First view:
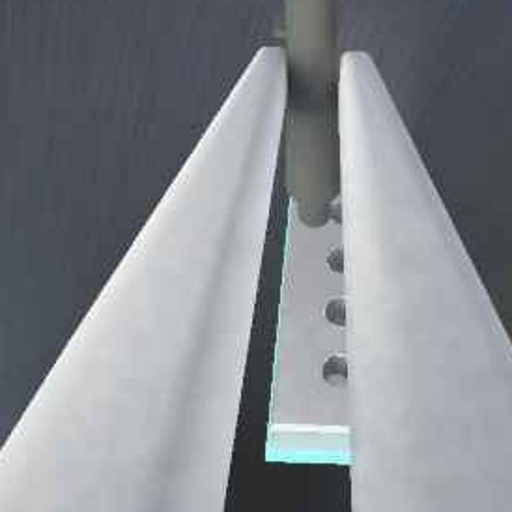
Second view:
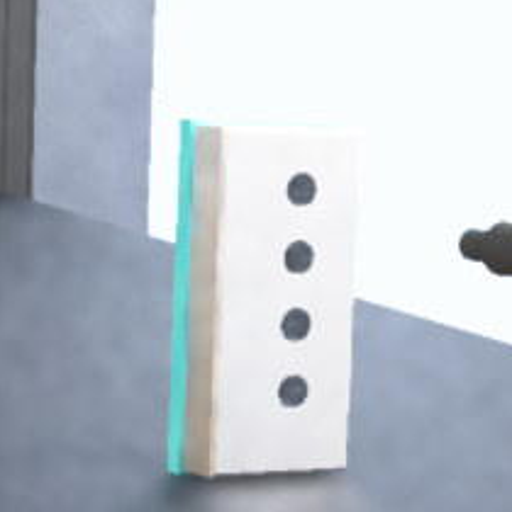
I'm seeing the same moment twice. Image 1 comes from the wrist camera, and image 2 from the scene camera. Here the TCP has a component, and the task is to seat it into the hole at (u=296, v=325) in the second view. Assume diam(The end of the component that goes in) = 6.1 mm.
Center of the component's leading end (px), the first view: (314, 213)
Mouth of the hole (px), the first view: (341, 259)
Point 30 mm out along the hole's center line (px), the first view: (348, 182)
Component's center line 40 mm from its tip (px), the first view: (312, 49)
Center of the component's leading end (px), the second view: (470, 244)
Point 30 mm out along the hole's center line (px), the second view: (382, 342)
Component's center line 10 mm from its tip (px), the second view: (505, 249)
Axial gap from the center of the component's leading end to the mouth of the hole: 46.9 mm
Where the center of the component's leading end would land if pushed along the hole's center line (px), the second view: (329, 224)
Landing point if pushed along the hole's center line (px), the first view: (309, 339)

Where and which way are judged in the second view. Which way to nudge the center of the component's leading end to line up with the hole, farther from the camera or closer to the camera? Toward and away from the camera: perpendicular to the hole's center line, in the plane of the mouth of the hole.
Closer
